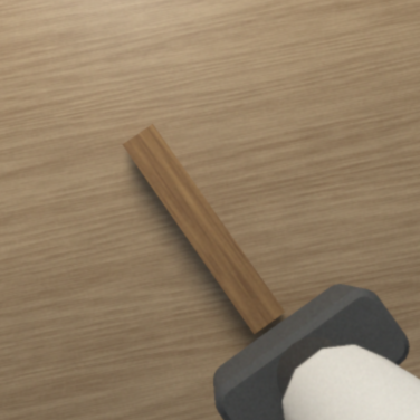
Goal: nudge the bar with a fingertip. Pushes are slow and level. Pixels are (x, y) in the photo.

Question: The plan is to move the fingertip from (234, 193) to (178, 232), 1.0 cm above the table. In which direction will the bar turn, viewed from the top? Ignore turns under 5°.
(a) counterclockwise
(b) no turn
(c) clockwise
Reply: a
